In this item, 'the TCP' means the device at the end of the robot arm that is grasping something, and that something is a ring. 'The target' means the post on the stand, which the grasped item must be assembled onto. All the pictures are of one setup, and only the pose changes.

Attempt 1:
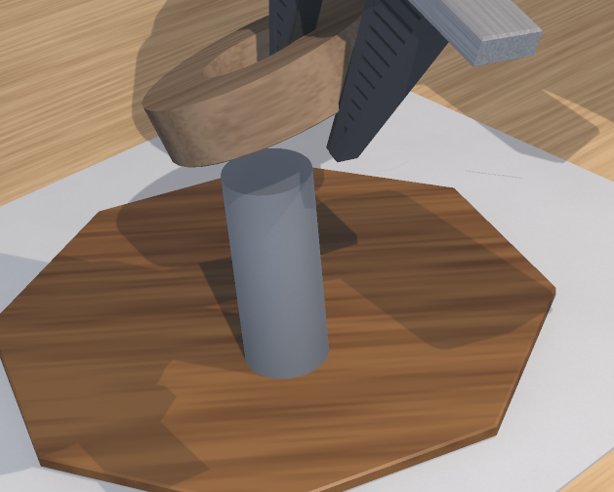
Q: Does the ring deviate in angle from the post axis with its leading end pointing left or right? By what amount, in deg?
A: 19.8° right
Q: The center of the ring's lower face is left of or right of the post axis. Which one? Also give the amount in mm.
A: 6 mm right

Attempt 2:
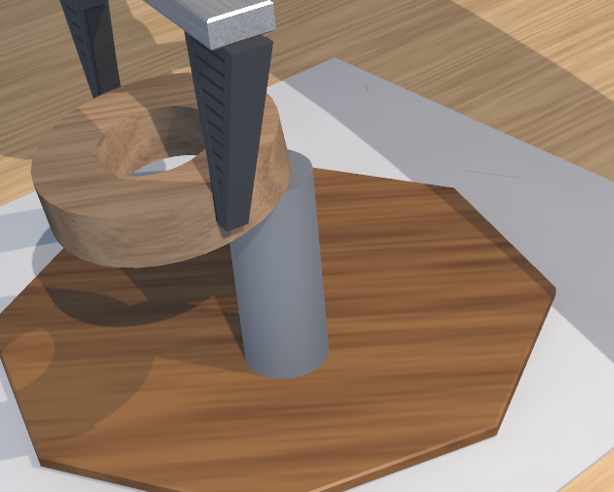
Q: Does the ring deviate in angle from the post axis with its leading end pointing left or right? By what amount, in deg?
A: 6.7° right
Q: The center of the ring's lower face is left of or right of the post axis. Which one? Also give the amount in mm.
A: 22 mm left

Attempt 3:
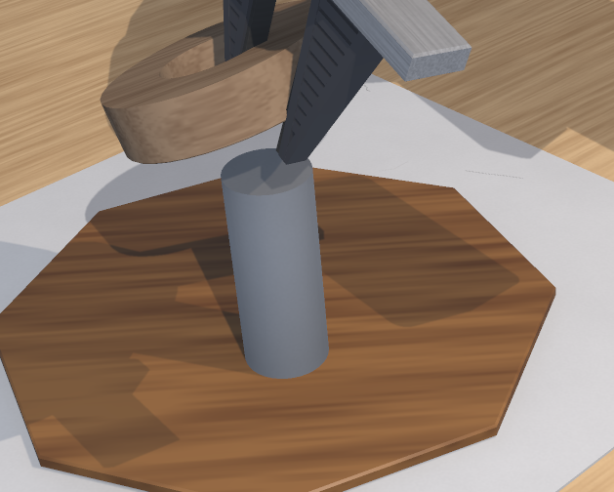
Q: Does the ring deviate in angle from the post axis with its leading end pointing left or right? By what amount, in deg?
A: 16.2° right
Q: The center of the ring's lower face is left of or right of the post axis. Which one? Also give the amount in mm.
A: 5 mm left

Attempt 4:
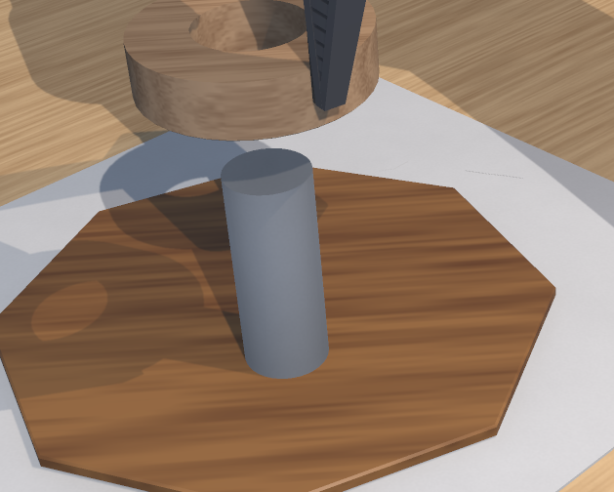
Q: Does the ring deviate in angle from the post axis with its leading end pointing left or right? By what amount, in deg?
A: 0.0°
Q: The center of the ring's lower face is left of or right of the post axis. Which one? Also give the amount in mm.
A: 0 mm

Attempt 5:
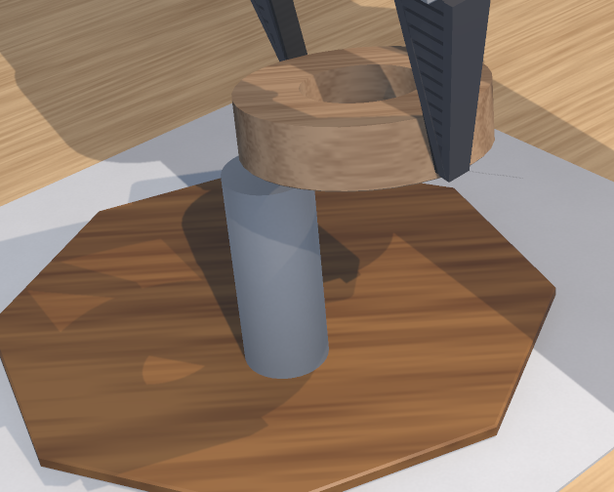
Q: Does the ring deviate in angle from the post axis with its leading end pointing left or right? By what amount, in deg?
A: 0.4° right
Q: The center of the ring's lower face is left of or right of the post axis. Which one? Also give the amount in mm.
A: 23 mm right

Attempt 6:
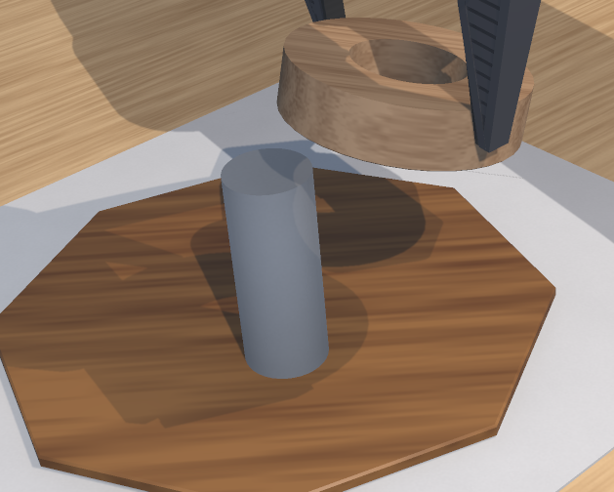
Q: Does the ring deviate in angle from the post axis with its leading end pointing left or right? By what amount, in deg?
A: 11.8° left
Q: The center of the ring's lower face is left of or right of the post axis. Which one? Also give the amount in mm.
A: 31 mm right

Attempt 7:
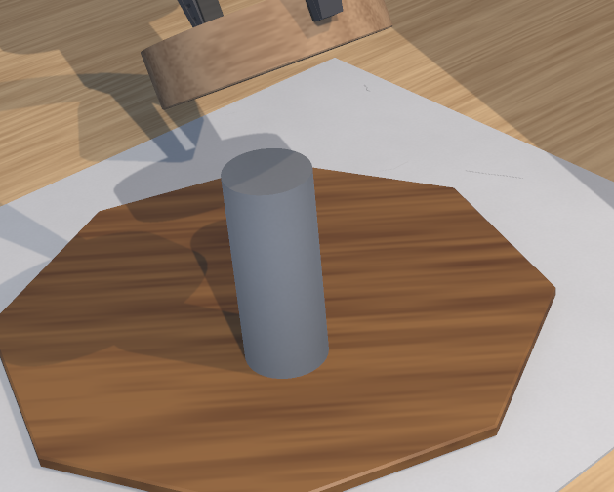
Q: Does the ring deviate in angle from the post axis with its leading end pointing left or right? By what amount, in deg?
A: 14.3° right
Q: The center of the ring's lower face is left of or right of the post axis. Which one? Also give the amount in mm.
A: 5 mm right

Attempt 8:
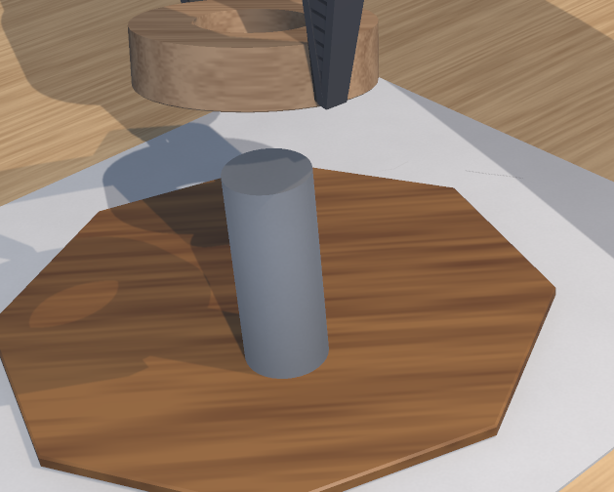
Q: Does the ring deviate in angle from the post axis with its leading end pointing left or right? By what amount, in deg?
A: 4.4° left
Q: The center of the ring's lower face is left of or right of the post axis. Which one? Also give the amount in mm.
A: 0 mm
